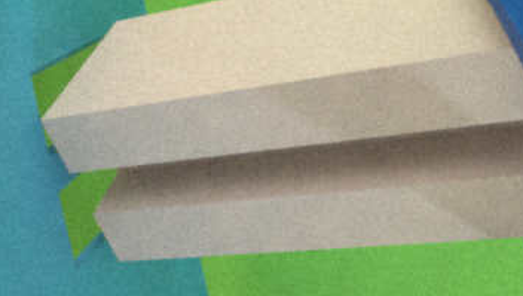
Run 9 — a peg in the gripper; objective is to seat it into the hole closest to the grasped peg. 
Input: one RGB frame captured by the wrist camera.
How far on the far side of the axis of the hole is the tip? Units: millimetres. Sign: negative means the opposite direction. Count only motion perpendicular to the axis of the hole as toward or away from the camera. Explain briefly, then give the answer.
Tip at (112, 137), hole at (94, 140)
Gap along the axis ≈ 3.5 mm
Pushed straight in, it lands at (96, 139)
Its miss has a component of 1.5 px away from the camera
Scale that way ≈ 2.26 px/mm
Offset = 1.5 / 2.26 = 0.7 mm
Final answer: 0.7

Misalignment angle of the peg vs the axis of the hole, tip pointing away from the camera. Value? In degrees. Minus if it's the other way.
9

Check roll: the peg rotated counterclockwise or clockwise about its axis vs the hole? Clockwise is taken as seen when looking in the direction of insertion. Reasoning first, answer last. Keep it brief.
Across its tip, its midline runs from (79, 72) to (143, 196)
Matched to the hole, that would run from (92, 61) to (132, 210)
So it's rolled about 19° counterclockwise
Final answer: counterclockwise

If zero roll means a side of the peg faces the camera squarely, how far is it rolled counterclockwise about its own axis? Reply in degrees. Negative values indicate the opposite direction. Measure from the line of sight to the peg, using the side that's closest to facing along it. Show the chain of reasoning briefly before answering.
Across its tip, its midline runs from (79, 72) to (143, 196)
Square to the camera, that would run from (103, 59) to (122, 216)
So it's rolled about 34° counterclockwise
Final answer: 34
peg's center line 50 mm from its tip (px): (360, 102)
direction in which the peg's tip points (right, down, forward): [-0.89, 0.18, 0.43]
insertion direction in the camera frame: [-0.95, 0.16, 0.28]
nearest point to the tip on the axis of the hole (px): (111, 138)
